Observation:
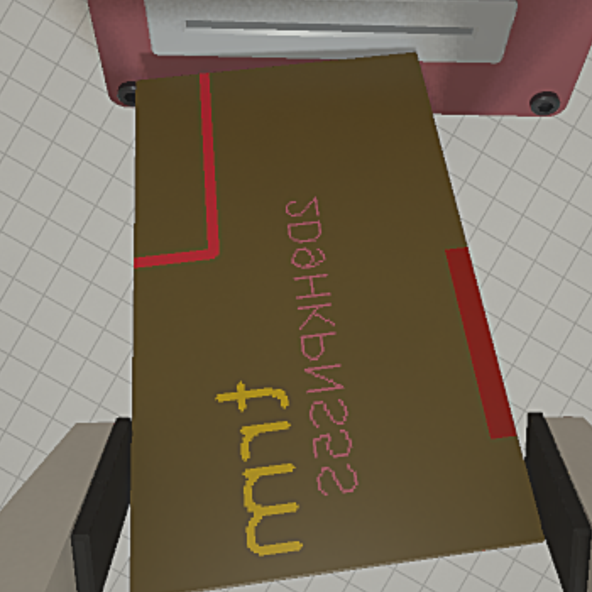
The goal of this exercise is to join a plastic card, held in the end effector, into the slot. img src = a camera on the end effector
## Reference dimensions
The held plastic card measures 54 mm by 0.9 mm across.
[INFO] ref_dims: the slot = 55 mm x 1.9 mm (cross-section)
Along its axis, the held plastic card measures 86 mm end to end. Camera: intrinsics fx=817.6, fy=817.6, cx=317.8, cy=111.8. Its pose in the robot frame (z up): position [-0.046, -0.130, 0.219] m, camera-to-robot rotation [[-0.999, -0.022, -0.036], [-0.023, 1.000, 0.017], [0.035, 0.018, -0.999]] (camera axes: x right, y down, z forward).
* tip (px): (277, 66)
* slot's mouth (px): (330, 30)
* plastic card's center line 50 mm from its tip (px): (308, 310)
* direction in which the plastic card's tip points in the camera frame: [-0.12, -0.79, 0.60]
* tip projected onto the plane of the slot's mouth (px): (278, 50)
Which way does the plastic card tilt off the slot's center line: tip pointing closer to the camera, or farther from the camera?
closer
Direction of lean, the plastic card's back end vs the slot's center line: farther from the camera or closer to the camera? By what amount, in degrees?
farther, 4°
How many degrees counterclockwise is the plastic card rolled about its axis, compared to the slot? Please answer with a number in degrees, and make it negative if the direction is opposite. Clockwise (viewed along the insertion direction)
3
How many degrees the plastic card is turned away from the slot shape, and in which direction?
3° counterclockwise
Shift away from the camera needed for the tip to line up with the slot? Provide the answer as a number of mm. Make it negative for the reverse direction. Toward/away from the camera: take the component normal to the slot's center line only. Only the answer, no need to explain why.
-5.4
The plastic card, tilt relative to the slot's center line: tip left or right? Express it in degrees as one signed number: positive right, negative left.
-7
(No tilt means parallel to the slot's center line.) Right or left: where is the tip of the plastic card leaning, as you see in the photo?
left
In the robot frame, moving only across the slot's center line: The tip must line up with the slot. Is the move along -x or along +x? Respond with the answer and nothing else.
-x
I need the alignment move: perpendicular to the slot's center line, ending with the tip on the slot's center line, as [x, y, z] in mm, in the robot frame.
[-9.8, -3.8, 4.2]
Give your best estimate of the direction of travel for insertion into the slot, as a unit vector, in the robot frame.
[0.00, -0.74, -0.67]
